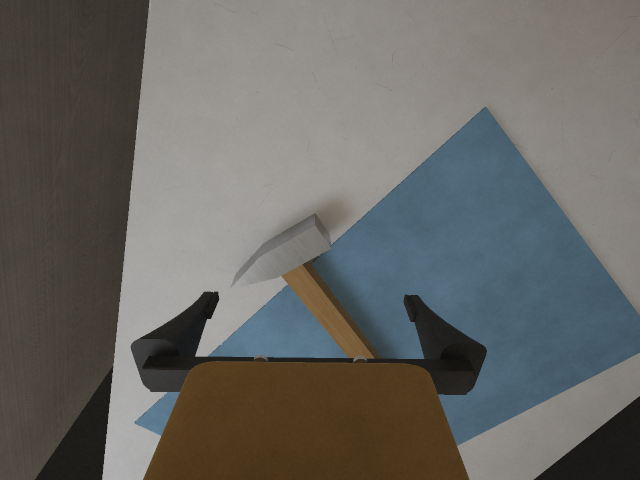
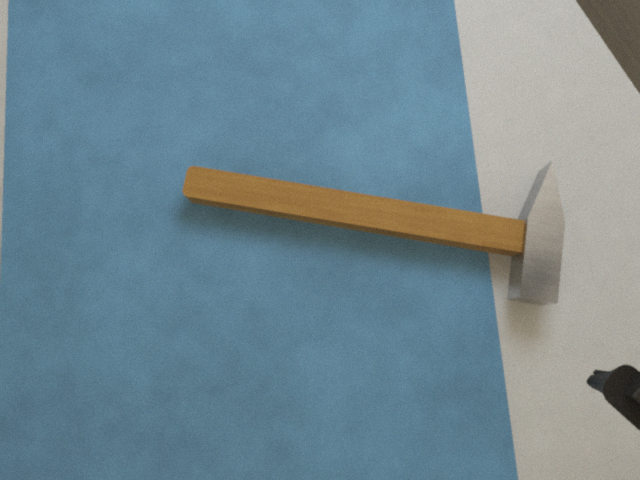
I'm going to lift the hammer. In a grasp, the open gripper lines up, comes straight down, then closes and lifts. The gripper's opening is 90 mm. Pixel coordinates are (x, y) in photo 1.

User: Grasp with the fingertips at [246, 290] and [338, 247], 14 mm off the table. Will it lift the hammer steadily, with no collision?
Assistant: Yes
